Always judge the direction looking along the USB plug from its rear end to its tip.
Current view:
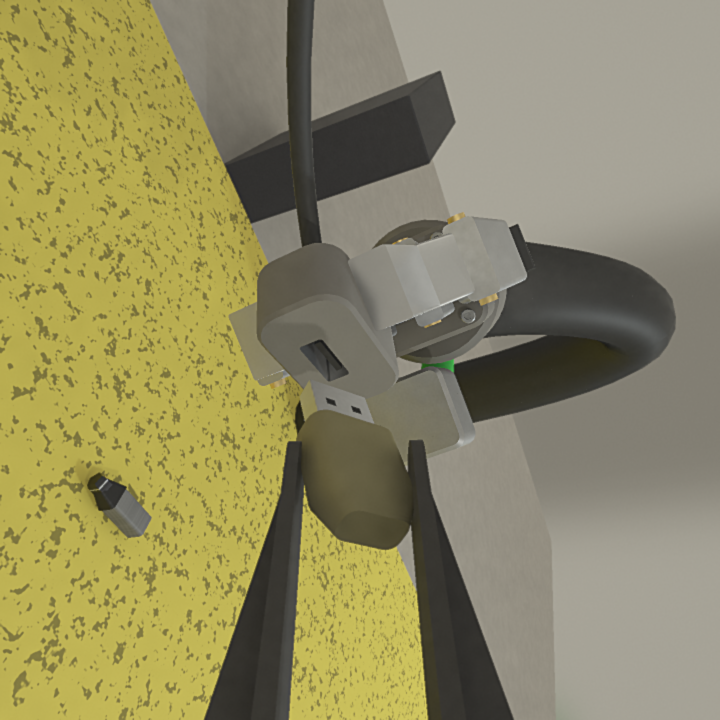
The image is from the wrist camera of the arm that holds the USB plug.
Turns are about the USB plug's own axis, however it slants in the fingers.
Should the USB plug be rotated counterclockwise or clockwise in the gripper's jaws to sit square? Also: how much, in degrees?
counterclockwise, 29.7 degrees
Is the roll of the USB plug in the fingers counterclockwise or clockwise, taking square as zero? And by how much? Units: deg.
clockwise, 29.7 degrees
